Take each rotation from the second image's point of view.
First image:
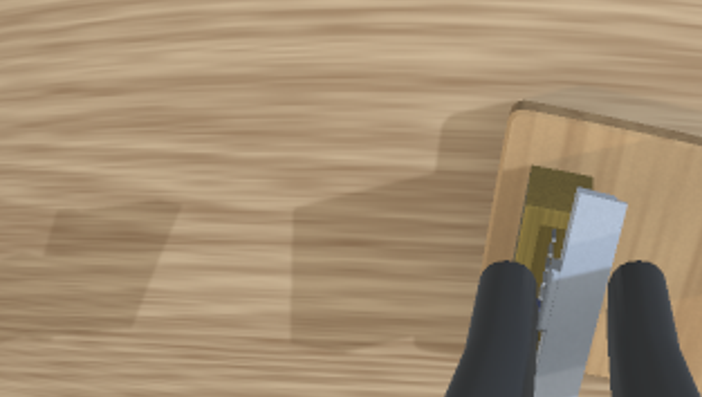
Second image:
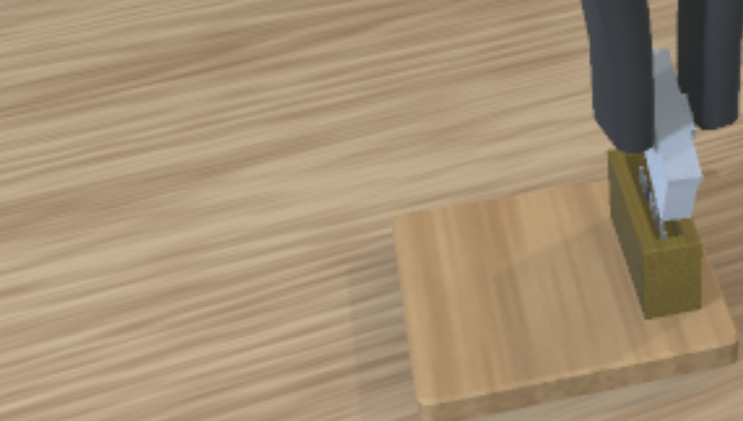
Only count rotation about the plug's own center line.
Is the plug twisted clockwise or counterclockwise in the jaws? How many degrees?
13.6° clockwise
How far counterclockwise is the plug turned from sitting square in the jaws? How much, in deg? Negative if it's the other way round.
-13.6
